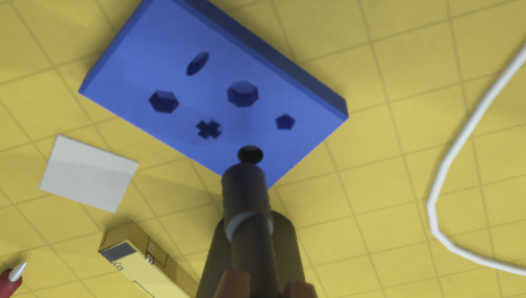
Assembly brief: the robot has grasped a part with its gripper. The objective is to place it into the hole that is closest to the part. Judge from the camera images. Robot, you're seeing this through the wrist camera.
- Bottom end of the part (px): (241, 166)
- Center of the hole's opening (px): (250, 155)
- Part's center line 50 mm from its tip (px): (255, 278)
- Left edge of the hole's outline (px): (237, 154)
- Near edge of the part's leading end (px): (241, 161)
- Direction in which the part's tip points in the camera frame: [-0.12, -0.47, 0.87]
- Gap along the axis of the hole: 11.9 mm
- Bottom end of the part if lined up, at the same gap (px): (249, 178)
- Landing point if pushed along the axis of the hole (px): (243, 143)
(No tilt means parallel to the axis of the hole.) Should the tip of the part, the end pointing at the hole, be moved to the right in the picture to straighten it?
Yes
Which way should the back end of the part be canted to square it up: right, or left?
It should be canted left.
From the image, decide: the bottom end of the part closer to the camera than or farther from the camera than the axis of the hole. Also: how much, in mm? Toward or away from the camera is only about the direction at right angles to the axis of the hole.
Closer, 5.4 mm
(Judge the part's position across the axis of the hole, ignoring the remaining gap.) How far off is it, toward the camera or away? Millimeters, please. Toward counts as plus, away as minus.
+5.4 mm
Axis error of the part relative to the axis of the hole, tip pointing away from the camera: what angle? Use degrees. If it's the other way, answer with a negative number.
8
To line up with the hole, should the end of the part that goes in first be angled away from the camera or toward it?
toward
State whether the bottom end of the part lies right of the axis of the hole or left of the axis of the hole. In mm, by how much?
Left, 2.7 mm
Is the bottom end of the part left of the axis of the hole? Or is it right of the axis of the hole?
Left
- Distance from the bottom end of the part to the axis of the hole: 6.0 mm
